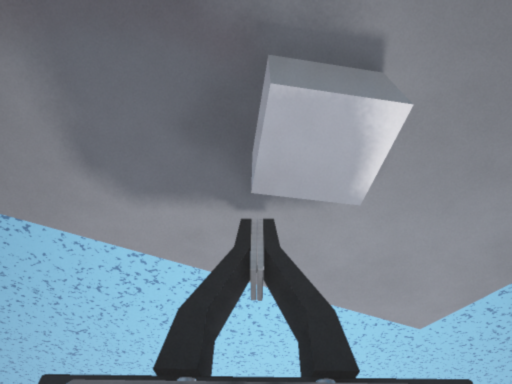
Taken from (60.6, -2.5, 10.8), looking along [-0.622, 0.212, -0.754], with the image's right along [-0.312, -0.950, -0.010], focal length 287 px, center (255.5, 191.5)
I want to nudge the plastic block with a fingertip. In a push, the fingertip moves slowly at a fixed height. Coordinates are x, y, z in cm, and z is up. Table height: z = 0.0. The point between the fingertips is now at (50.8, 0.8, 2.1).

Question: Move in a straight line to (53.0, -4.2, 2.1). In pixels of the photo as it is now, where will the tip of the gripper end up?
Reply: (362, 174)

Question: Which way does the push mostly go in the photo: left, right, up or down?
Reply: right

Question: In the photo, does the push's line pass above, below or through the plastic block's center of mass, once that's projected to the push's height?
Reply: Below it

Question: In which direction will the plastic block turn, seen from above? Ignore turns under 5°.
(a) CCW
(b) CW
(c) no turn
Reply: a

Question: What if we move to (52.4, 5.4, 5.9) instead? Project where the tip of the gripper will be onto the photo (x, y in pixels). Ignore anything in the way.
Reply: (122, 315)
